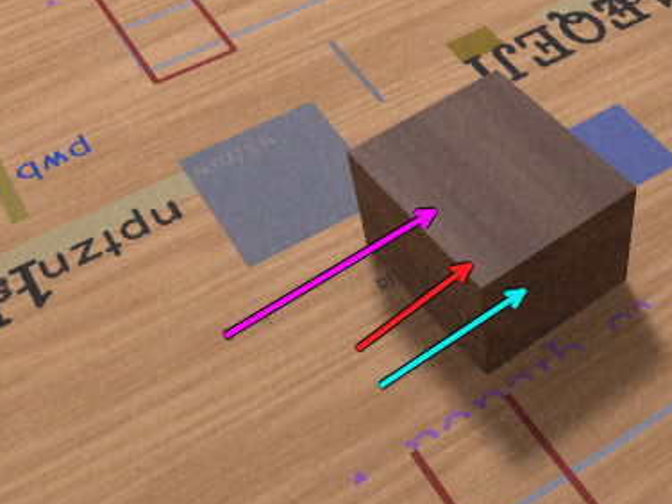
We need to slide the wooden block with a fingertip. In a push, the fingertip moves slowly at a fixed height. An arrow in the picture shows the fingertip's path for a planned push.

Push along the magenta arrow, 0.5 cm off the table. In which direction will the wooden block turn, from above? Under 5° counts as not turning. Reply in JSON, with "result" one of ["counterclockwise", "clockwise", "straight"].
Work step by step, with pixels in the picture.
The push goes from [226, 335] to [433, 211].
In the picture, it goes mostly right.
The center of mass is at [492, 218]. Projected to the push's height, it's at [493, 247].
The push's line passes above the center of mass.
Pushing right, above the center of mass, turns it clockwise.
Answer: {"result": "clockwise"}
